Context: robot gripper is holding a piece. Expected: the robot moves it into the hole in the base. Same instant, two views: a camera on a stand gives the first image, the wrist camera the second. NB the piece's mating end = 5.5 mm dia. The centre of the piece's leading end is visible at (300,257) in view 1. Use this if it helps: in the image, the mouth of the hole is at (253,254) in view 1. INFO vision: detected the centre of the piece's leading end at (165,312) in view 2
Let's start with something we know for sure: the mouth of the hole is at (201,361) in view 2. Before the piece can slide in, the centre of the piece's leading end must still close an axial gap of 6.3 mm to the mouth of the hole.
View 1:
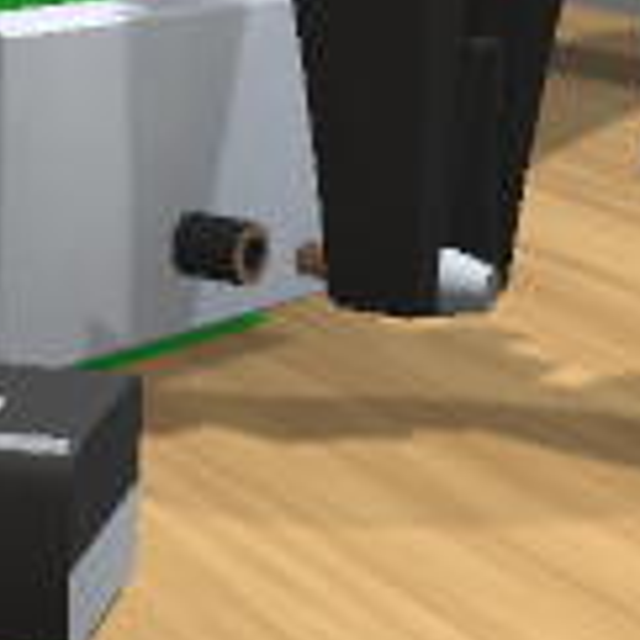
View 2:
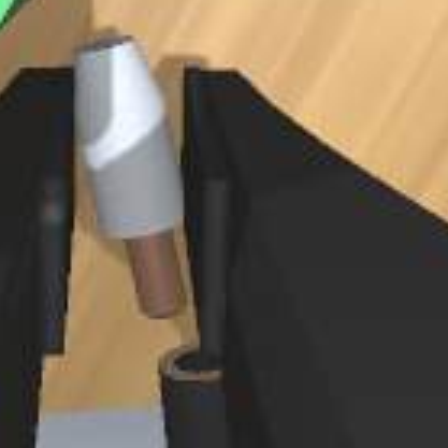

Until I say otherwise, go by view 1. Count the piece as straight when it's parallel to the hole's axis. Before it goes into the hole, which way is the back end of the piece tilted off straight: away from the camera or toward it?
The back end is tilted 7° away from the camera.
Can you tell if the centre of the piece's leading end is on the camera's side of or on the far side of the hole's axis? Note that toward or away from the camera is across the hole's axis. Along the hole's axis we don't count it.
Far side
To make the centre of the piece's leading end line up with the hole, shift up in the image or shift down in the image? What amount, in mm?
Down, 0.7 mm
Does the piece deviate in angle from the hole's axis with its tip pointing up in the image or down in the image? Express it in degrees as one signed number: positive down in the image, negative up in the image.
0
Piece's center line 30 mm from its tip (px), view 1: (480,289)
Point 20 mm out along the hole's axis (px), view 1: (364,273)
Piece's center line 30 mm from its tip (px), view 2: (108,59)
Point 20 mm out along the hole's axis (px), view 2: (185,195)
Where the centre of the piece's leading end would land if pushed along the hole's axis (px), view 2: (170,363)
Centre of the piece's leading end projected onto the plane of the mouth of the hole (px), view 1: (265,251)
